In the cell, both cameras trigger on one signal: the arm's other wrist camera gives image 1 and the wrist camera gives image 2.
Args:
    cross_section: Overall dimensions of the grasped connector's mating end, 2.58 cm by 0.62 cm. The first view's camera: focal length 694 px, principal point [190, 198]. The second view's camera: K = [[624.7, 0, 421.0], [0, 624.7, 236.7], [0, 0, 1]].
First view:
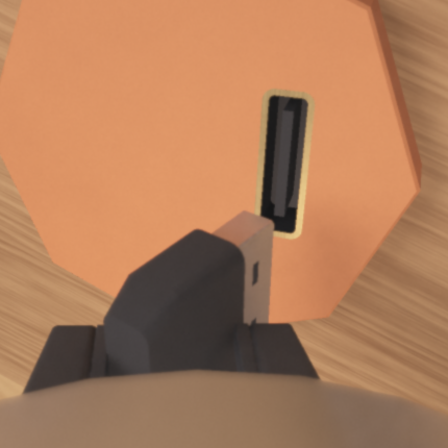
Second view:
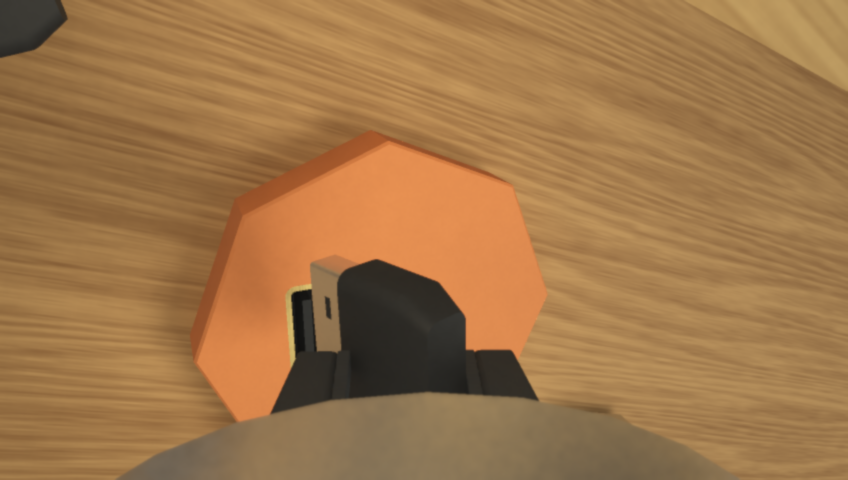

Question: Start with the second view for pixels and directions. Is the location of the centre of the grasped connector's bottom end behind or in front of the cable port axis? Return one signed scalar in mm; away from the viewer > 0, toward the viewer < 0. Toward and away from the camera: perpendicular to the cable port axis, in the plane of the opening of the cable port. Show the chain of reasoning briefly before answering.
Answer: The second view: leading end at [328, 322], cable port at [310, 344]
The first view: leading end at [255, 280], cable port at [282, 167]
Let g be the gap along the axis, d the offset away from the second view's camera, and s the offset to the right in the second view
s ≈ 5.1 mm
In the second view it looks -2.2 mm out along the axis: 0.54 g + 0.84 d - 0.03 s = -2.2
In the first view it looks 19.0 mm out along the axis: 0.44 g - 0.7 d + 0.56 s = 19.0
Solving: g = 16.2 mm, d = -12.9 mm
So: -12.9
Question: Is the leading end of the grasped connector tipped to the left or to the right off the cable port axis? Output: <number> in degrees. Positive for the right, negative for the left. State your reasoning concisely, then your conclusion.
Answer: Leading end at [328, 322]
30 mm back along its center line: [443, 383]
If it were straight, that would be at [381, 417]
The difference has a component of 72.8 px to the right
At about 6.75 px/mm, that's 72.8 / 6.75 = 10.8 mm
Its rear end leans asin(10.8 / 30) = 21° that way, so its leading end points to the left
So: -21
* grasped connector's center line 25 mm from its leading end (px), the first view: [157, 363]
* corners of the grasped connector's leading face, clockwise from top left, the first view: [242, 208], [275, 220], [268, 345], [239, 331]
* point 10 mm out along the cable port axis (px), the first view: [271, 191]
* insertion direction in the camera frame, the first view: [0.30, -0.44, 0.85]
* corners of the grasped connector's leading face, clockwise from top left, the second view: [308, 262], [336, 253], [345, 376], [319, 389]
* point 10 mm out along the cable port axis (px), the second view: [321, 368]
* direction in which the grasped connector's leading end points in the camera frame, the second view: [-0.69, -0.22, 0.69]
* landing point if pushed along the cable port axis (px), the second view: [308, 286]
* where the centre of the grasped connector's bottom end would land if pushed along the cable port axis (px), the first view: [275, 233]
